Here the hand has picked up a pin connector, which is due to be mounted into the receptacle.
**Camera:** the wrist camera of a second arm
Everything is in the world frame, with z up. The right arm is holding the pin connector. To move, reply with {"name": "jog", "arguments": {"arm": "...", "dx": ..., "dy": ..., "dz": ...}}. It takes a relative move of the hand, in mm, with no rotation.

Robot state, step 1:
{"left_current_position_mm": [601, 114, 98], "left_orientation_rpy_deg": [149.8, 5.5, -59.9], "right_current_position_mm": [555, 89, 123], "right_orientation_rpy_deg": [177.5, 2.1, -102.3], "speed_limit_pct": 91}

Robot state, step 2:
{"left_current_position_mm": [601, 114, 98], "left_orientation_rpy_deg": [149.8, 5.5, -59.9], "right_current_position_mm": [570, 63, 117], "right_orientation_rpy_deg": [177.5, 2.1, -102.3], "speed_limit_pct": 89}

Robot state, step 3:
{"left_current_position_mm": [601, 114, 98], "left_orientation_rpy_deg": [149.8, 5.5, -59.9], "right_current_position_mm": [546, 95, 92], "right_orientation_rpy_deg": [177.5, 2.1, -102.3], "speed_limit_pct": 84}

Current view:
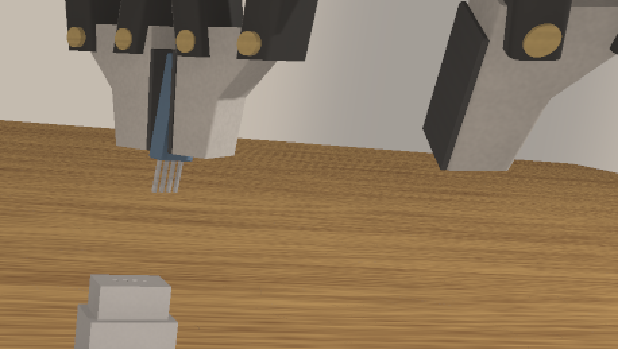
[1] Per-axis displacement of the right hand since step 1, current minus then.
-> [-9, 6, -31]
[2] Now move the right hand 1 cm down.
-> {"name": "jog", "arguments": {"arm": "right", "dx": 0, "dy": 0, "dz": -10}}
